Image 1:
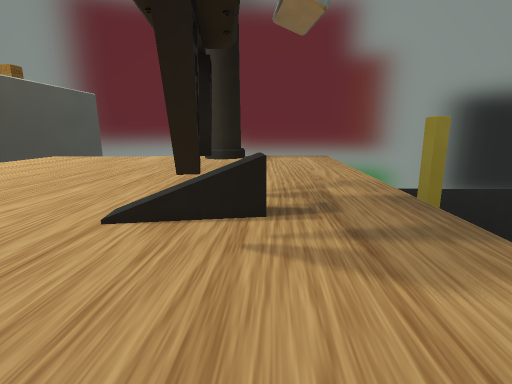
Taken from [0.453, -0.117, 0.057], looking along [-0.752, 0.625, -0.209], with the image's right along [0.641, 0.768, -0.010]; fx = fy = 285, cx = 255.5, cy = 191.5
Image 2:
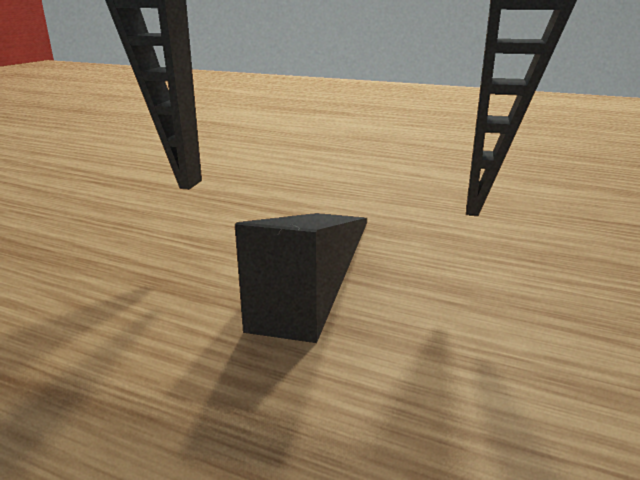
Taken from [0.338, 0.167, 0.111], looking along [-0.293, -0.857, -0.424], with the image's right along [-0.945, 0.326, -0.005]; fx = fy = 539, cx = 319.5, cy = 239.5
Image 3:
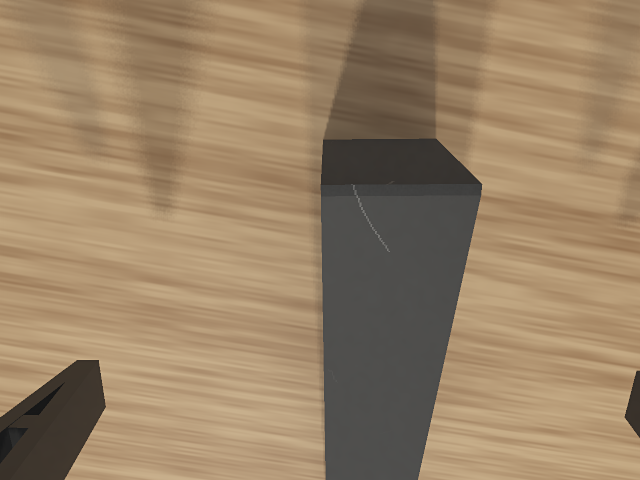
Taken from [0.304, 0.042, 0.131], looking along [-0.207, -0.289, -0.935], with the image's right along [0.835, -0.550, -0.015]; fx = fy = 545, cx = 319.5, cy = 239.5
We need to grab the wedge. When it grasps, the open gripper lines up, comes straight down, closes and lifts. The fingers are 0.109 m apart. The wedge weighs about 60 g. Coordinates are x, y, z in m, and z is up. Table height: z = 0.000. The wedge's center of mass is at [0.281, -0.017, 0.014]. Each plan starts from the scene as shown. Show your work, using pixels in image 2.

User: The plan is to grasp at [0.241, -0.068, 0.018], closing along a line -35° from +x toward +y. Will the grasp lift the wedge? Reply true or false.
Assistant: Open fingertips: [250, 182] and [463, 202]
Their height above the table: 0.018 m
Way in: clear.
Between the pads: nothing. They close 0.011 m short of it.
Answer: false

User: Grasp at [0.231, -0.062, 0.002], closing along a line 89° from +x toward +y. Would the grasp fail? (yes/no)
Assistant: Open fingertips: [338, 188] and [426, 271]
Their height above the table: 0.002 m
Way in: clear.
The fingers overlap it by 0.003 m from their tips.
They meet a corner or a slope.
That's too steep for friction to hold.
Answer: yes

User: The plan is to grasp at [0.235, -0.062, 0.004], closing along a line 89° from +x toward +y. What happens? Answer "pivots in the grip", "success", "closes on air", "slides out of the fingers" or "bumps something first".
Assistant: Open fingertips: [331, 186] and [416, 269]
Their height above the table: 0.004 m
Way in: clear.
The fingers overlap it by 0.005 m from their tips.
They meet a corner or a slope.
That's too steep for friction to hold.
Answer: slides out of the fingers

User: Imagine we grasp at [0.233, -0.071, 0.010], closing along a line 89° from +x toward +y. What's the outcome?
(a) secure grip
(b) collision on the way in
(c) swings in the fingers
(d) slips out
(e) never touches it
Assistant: Open fingertips: [330, 172] and [412, 246]
Their height above the table: 0.010 m
Way in: clear.
Between the pads: nothing. They close 0.003 m short of it.
Answer: e

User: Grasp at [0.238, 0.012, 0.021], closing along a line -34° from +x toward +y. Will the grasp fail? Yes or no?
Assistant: Open fingertips: [299, 237] and [599, 270]
Their height above the table: 0.021 m
Way in: a finger hits the wedge at [295, 221].
Answer: Yes
